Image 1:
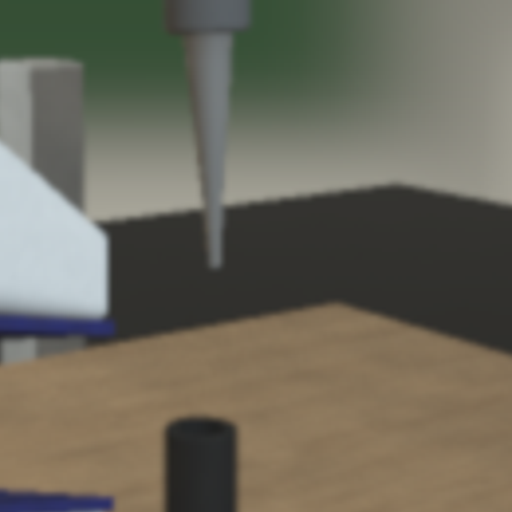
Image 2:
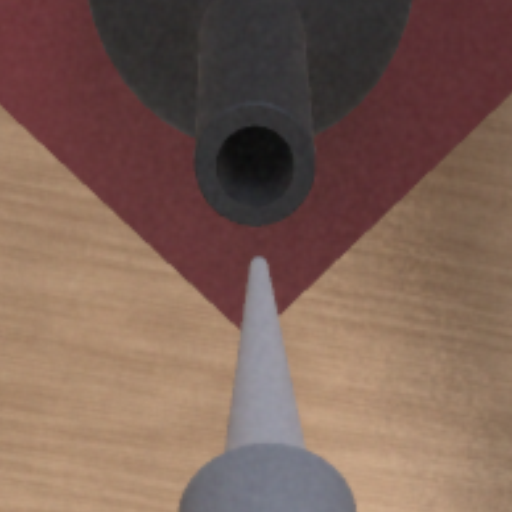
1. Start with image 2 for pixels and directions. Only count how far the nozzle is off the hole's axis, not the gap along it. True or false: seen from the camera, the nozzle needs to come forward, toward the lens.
False
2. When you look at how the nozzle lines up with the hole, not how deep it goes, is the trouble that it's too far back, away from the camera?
No
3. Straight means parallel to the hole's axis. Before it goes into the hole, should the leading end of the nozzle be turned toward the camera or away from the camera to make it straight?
away
